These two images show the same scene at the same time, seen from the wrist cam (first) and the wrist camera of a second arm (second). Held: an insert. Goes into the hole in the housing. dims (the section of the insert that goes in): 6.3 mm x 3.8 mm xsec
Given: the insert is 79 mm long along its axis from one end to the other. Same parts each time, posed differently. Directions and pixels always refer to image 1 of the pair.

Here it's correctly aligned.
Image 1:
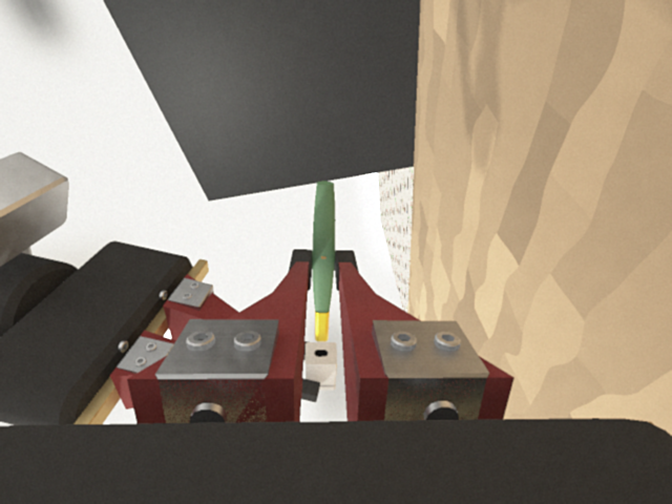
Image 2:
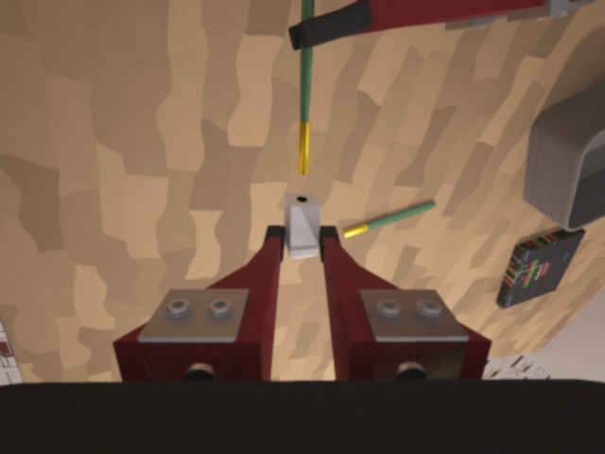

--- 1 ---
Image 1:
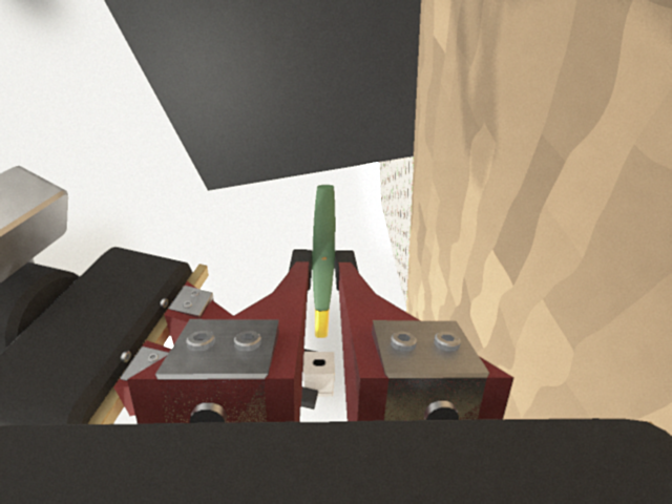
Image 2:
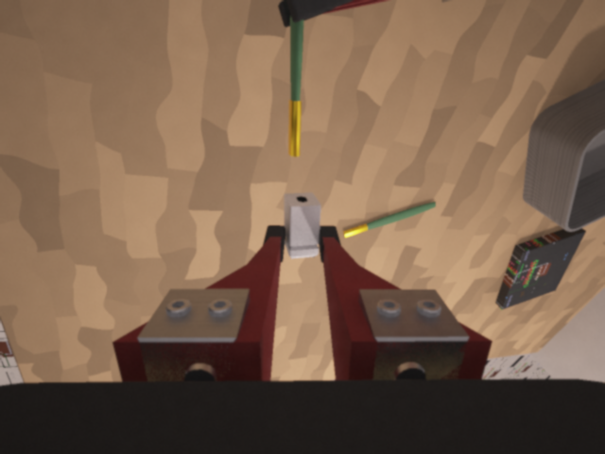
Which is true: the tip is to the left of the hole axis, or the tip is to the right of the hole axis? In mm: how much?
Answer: Right, 0.7 mm
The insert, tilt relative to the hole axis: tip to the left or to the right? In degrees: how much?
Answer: 0°
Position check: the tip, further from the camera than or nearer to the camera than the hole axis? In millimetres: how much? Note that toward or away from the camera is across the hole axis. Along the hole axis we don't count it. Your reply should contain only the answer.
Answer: Further, 3.4 mm
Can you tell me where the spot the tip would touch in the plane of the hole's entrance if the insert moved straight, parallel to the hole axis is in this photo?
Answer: (320, 356)
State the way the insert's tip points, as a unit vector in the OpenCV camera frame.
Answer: [-0.06, 0.73, 0.68]
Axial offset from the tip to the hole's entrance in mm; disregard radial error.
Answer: 17.7 mm

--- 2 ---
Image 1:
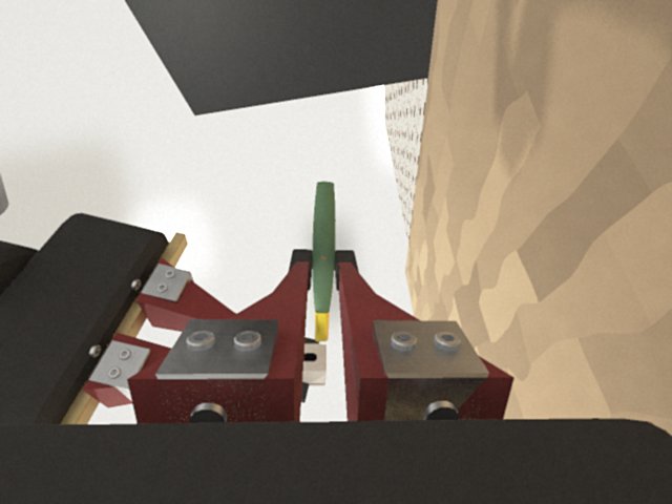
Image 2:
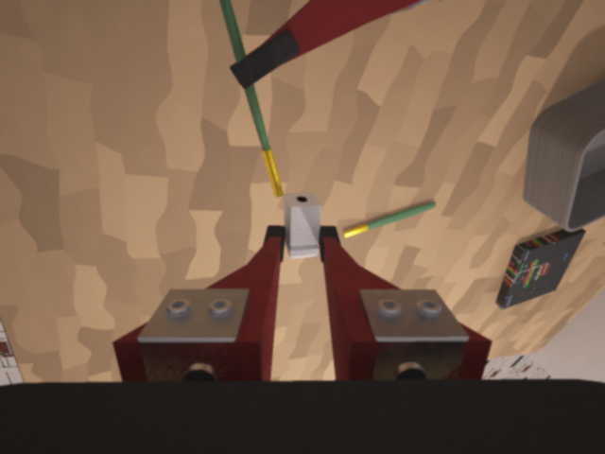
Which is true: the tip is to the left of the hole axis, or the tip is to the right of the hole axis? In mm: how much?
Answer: Right, 5.1 mm
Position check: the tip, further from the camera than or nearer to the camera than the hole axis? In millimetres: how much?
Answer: Further, 8.6 mm
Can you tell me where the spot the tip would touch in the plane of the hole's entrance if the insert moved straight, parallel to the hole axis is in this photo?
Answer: (321, 339)
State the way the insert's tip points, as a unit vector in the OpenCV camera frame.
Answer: [-0.05, 0.76, 0.64]
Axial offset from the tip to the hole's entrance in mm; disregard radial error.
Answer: 0.6 mm

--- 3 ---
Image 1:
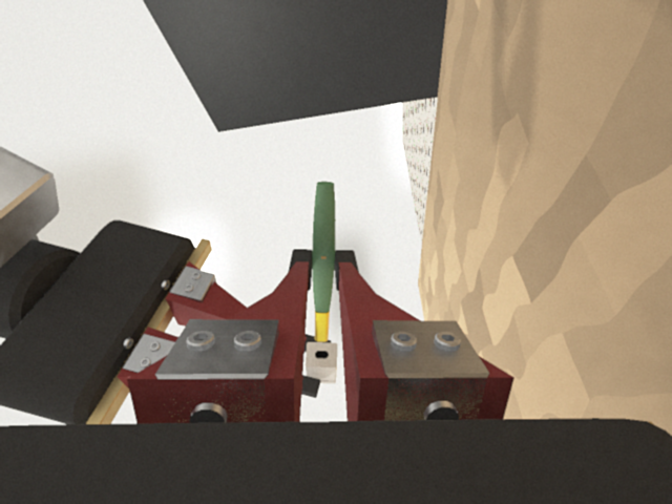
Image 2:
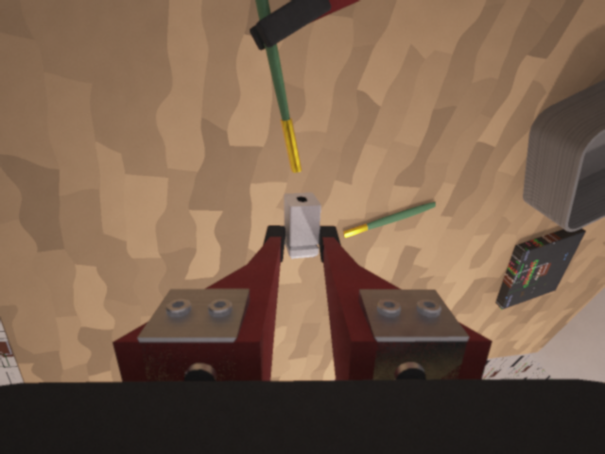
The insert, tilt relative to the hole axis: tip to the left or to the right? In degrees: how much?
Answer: Left, 1°
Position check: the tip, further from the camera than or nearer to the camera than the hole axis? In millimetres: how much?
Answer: Further, 2.6 mm
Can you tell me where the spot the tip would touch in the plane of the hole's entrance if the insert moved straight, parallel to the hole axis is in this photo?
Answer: (321, 349)
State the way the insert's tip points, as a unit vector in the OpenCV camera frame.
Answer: [-0.05, 0.76, 0.64]
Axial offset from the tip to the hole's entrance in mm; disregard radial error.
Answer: 12.0 mm
